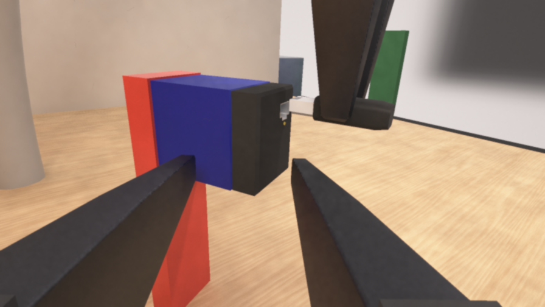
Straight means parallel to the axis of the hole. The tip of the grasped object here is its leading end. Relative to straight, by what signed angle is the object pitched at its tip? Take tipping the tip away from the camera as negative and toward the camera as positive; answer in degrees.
-3°

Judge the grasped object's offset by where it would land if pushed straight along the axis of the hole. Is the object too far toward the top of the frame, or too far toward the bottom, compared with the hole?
Too far toward the top

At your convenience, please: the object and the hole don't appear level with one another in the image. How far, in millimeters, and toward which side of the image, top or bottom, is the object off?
Toward the top, 4 mm
